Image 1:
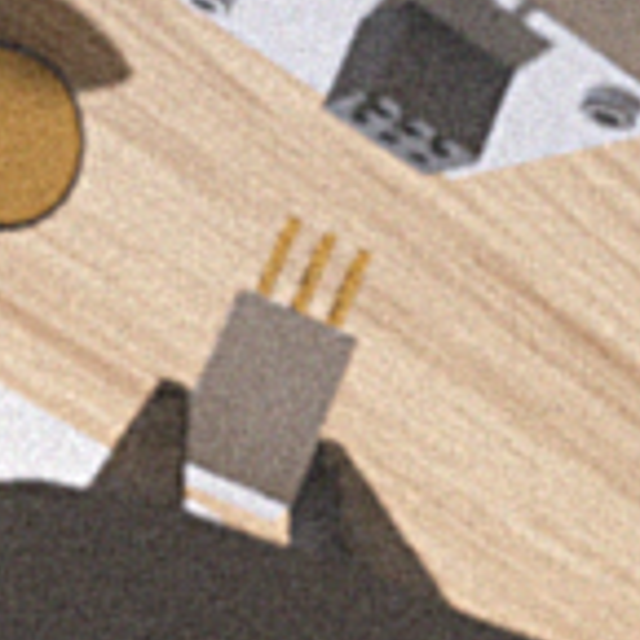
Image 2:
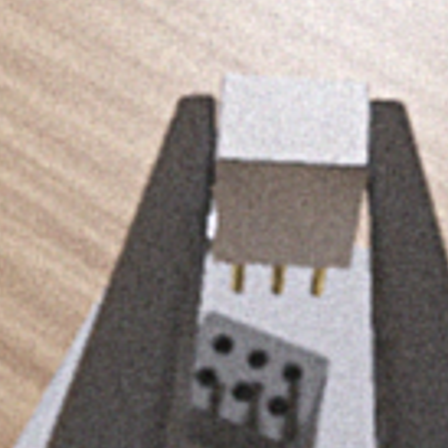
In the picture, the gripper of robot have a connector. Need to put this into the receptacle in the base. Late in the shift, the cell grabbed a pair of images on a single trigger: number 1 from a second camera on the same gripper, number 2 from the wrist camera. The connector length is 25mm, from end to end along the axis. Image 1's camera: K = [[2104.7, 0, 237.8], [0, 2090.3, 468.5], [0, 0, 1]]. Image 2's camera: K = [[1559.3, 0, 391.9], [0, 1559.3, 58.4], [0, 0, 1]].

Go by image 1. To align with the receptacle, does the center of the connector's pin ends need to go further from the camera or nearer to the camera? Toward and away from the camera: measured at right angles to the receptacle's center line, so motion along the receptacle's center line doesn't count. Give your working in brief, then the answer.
Image 1: tip at (327, 240), receptacle at (399, 135)
Image 2: tip at (277, 271), receptacle at (249, 375)
Let g be the gap along the axis, d the offset away from image 1's camera, and s the offset to the right in image 1
s ≈ -2.4 mm
In image 1 it looks 11.2 mm out along the axis: 0.92 g + 0.39 d = 11.2
In image 2 it looks 9.3 mm out along the axis: 0.4 g + 0.91 d - 0.12 s = 9.3
Solving: g = 9.8 mm, d = 5.6 mm
Answer: nearer
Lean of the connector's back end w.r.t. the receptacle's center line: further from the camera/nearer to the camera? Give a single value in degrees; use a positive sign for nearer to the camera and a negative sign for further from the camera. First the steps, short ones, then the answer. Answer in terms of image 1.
If it were straight, the connector would be seen about 71° from end-on
It's seen about 71° from end-on
Its back end leans 71 - 71 = 0°
Answer: 0
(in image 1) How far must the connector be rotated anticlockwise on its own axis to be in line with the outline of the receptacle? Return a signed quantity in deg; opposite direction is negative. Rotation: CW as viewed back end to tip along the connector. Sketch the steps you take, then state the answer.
Across its tip, its midline runs from (287, 222) to (366, 258)
Matched to the receptacle, that would run from (293, 219) to (360, 261)
So it's rolled about 22° anticlockwise
Answer: -22
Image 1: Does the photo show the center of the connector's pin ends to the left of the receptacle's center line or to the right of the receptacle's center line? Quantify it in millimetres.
2.4 mm left
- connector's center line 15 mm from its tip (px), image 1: (265, 386)
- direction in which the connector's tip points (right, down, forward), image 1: [0.38, -0.90, 0.22]
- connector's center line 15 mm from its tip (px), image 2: (287, 186)
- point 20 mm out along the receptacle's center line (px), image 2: (259, 276)
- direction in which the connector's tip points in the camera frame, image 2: [-0.11, 0.57, 0.81]
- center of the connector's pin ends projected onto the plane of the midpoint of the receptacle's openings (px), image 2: (272, 319)
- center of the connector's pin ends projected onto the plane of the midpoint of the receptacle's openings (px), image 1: (366, 147)
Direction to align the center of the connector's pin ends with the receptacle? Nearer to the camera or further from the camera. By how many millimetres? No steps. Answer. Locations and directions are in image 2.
5.9 mm nearer
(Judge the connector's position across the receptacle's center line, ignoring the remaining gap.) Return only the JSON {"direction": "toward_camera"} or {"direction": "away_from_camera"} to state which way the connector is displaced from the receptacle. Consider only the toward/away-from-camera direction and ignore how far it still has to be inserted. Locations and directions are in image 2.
{"direction": "away_from_camera"}
